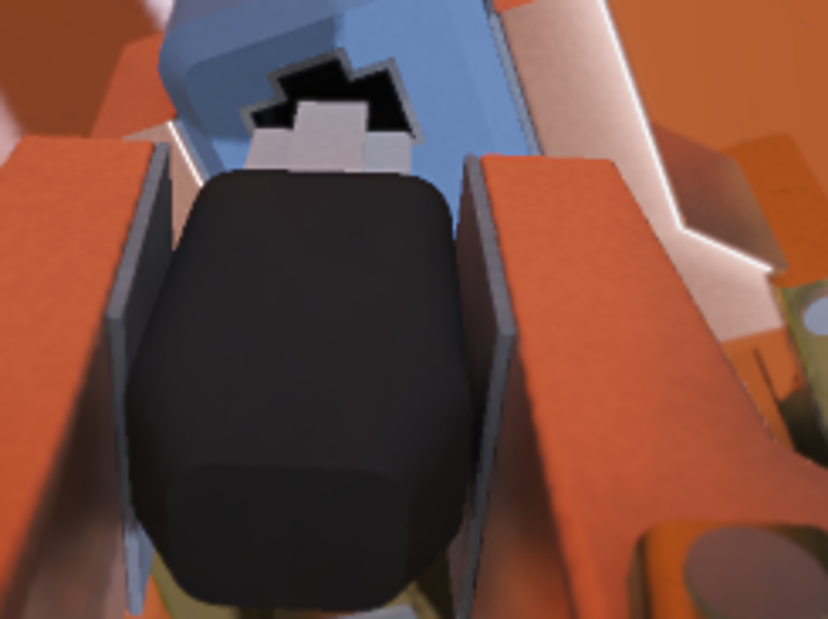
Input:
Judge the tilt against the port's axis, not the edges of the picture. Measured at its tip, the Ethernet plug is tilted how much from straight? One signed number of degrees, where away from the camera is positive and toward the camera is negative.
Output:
+10°
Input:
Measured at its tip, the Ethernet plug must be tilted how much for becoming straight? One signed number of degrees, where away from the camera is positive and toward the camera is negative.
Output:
-10°
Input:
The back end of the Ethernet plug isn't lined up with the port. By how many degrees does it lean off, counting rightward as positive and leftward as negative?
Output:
-2°
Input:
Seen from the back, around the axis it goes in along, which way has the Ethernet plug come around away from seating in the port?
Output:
Clockwise
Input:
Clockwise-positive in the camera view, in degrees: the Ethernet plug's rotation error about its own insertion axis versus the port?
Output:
21°
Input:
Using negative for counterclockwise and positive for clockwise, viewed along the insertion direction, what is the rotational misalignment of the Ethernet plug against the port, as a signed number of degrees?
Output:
+21°
